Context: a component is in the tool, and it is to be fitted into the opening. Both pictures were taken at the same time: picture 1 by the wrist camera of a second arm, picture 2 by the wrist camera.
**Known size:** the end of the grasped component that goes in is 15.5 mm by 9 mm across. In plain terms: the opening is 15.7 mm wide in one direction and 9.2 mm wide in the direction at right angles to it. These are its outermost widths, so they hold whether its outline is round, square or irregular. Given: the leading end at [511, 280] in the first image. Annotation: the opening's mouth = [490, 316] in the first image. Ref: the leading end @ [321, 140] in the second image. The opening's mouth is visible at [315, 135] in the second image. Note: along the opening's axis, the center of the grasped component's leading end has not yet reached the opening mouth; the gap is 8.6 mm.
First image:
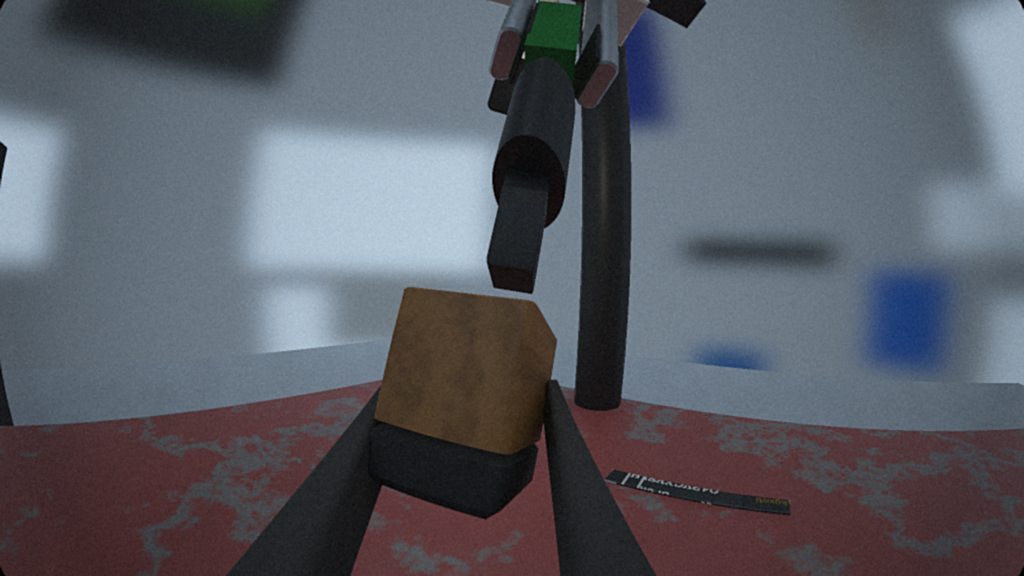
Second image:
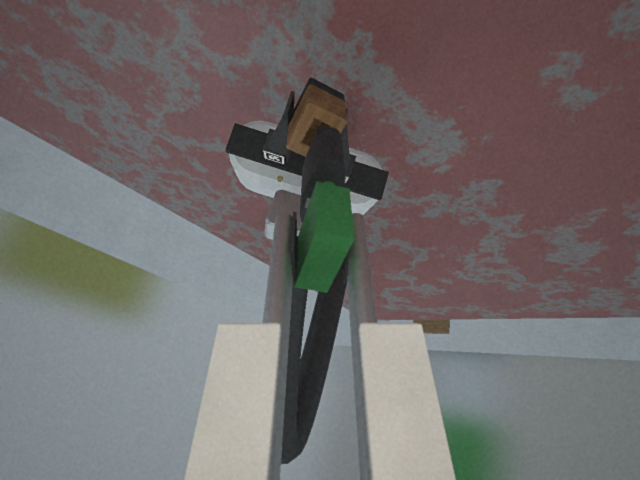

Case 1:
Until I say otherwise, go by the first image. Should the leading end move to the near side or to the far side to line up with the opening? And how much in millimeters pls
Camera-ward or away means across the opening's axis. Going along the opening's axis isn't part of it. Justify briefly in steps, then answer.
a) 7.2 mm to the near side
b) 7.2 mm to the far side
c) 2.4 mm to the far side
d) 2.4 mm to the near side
The first image: leading end at [511, 280], opening at [490, 316]
The second image: leading end at [321, 140], opening at [315, 135]
Let g be the gap along the axis, d the offset away from the first image's camera, and s the offset to the right in the first image
s ≈ 2.6 mm
In the first image it looks 7.9 mm out along the axis: 0.98 g - 0.21 d = 7.9
In the second image it looks 2.5 mm out along the axis: 0.5 g - 0.86 d + 0.12 s = 2.5
Solving: g = 8.6 mm, d = 2.4 mm
=> d
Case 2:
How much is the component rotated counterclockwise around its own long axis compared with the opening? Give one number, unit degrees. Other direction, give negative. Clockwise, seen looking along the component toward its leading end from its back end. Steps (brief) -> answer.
Across its leading end, its midline runs from [490, 276] to [532, 283]
Matched to the opening, that would run from [491, 278] to [532, 282]
So it's rolled about 11° counterclockwise
=> 11
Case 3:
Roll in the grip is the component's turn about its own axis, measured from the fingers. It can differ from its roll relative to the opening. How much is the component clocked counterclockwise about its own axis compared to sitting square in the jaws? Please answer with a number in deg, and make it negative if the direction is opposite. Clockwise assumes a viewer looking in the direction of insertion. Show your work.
Across its leading end, its midline runs from [490, 276] to [532, 283]
Square in the fingers, that would run from [490, 275] to [531, 285]
So it's rolled about 16° clockwise
=> -16
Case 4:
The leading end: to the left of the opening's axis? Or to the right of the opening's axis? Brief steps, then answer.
Leading end at [511, 280], opening at [490, 316]
Gap along the axis ≈ 8.6 mm
Pushed straight in, it lands at [503, 322]
Its miss has a component of 13.5 px right
Scale that way ≈ 5.29 px/mm
Offset = 13.5 / 5.29 = 2.6 mm
=> right
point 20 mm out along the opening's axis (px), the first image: [510, 221]
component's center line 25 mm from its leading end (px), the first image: [531, 177]
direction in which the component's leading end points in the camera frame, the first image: [-0.18, 0.94, -0.29]
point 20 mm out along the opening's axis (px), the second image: [315, 156]
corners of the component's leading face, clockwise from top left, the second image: [317, 125], [334, 129], [325, 154], [309, 150]
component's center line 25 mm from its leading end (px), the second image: [321, 169]
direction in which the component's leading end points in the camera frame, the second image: [0.00, -0.72, 0.69]
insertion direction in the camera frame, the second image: [0.00, -0.72, 0.69]
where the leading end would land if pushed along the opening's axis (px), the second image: [321, 131]
